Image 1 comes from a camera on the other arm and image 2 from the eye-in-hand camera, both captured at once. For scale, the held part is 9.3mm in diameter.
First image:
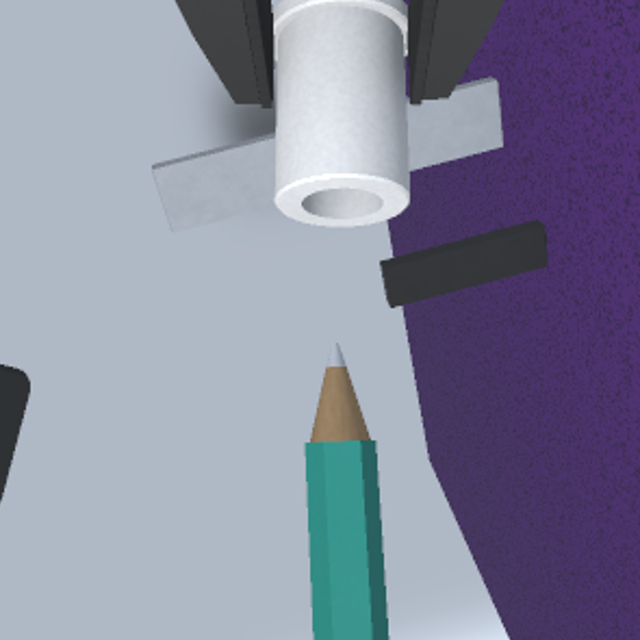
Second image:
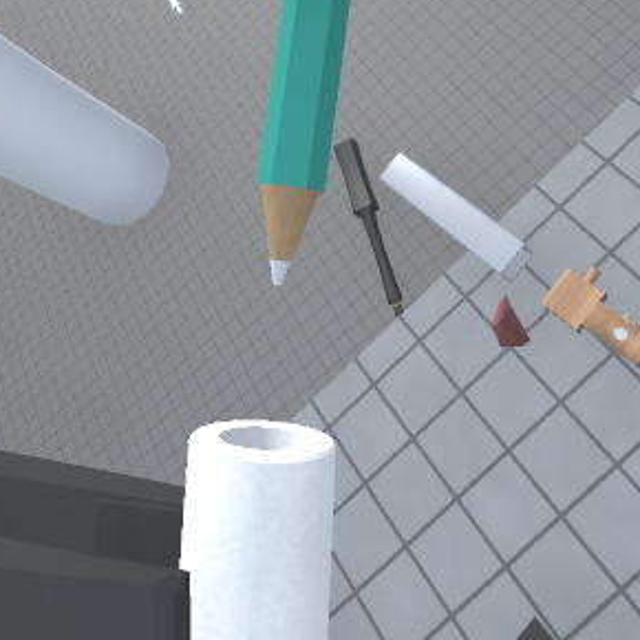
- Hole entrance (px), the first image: (342, 204)
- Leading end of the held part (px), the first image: (335, 343)
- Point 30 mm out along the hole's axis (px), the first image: (344, 421)
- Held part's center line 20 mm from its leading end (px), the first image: (343, 499)
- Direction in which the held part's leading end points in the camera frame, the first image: [-0.04, -0.97, 0.25]
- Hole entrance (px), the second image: (263, 437)
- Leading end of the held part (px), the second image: (276, 285)
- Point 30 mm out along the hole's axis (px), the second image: (276, 205)
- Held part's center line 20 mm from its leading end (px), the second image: (297, 135)
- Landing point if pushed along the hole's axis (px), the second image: (267, 441)
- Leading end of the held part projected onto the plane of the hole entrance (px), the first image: (333, 208)

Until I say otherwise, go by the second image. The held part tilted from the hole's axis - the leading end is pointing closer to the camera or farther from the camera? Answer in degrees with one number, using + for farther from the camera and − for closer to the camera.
0

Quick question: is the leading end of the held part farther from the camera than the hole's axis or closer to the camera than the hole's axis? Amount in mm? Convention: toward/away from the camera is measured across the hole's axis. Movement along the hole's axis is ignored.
1.8 mm closer

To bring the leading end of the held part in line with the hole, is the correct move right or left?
Left
